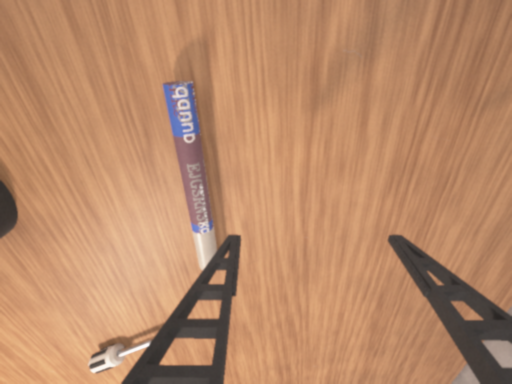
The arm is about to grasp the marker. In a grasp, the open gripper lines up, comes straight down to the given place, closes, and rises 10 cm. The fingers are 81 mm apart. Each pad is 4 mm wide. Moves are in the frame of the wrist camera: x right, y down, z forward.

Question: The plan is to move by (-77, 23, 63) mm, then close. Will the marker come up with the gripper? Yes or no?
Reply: Yes

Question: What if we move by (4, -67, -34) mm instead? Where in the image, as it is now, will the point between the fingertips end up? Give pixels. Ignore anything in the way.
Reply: (342, 90)

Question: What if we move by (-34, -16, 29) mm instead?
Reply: (253, 205)

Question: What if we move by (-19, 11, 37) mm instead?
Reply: (274, 243)

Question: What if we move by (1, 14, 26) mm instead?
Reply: (306, 251)

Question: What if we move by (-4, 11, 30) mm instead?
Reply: (297, 244)

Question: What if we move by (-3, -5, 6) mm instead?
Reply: (307, 226)

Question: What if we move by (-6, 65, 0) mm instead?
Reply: (303, 355)
